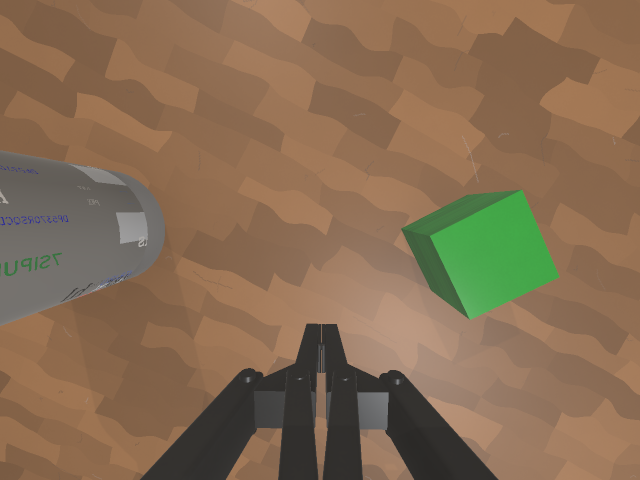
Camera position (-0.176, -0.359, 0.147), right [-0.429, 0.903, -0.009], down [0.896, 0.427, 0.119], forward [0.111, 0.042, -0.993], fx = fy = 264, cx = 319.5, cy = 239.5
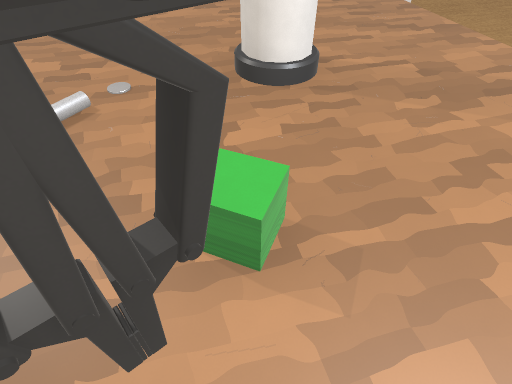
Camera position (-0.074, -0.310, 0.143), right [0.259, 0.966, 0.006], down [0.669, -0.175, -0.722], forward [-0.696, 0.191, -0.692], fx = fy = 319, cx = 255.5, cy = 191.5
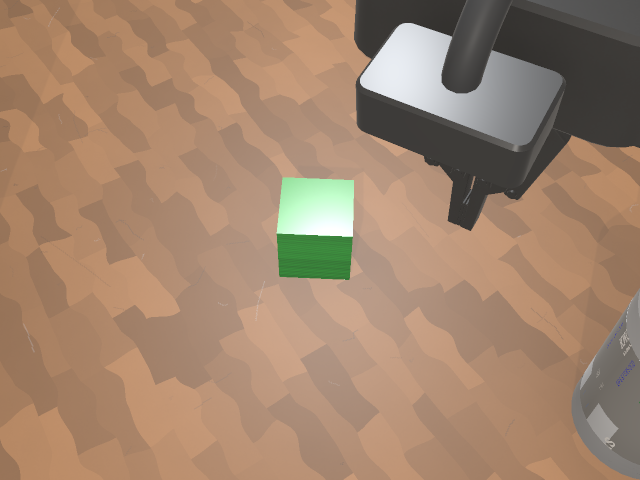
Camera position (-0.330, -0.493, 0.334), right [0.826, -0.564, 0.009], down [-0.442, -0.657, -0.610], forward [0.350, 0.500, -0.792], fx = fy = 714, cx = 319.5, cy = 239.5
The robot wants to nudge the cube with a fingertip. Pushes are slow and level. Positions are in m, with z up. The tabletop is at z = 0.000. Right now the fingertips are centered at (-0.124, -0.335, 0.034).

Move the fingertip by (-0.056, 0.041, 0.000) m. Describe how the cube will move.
It slides along with almost no turn.

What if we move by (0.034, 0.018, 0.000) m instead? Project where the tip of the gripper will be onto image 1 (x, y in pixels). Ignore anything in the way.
(325, 413)

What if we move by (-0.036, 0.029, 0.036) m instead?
(457, 331)

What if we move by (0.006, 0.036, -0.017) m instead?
(379, 359)
